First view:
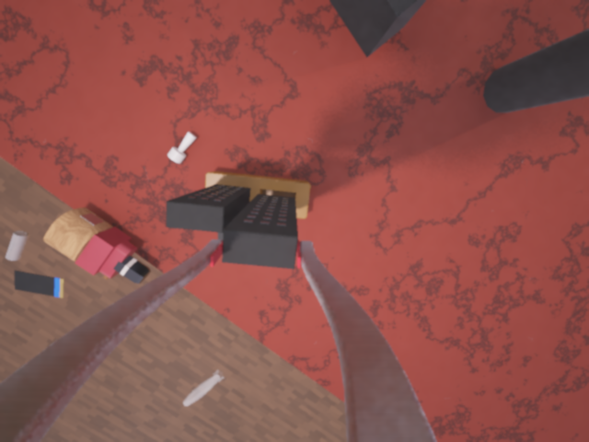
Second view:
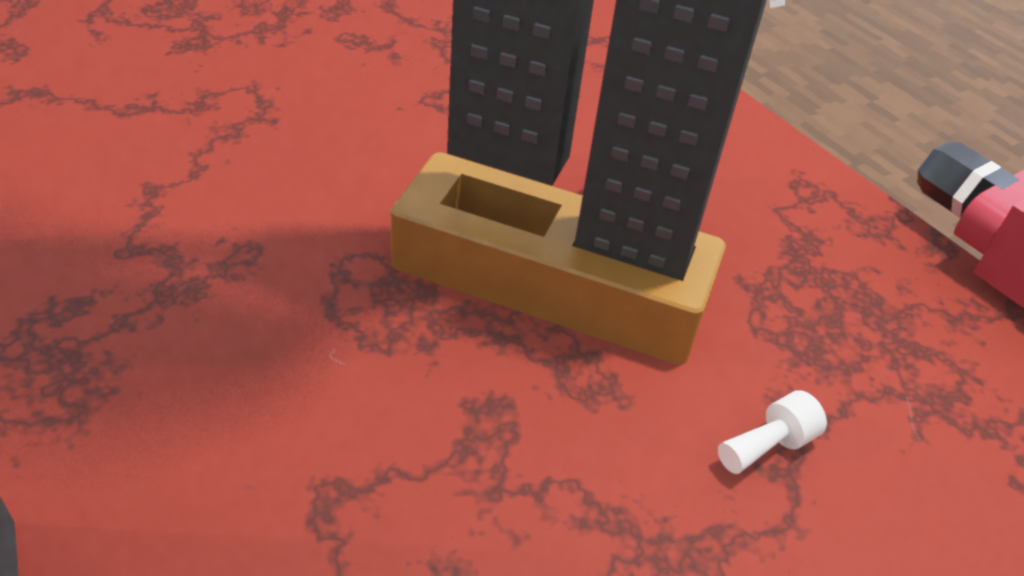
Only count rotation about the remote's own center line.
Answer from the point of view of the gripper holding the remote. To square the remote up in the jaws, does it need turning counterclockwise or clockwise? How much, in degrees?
counterclockwise, 5°
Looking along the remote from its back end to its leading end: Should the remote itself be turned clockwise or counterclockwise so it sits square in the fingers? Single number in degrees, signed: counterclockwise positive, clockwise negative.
5
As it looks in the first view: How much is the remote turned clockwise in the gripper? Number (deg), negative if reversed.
5
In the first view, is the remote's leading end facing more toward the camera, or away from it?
away
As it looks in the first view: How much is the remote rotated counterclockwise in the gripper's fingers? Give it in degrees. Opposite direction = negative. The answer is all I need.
-5
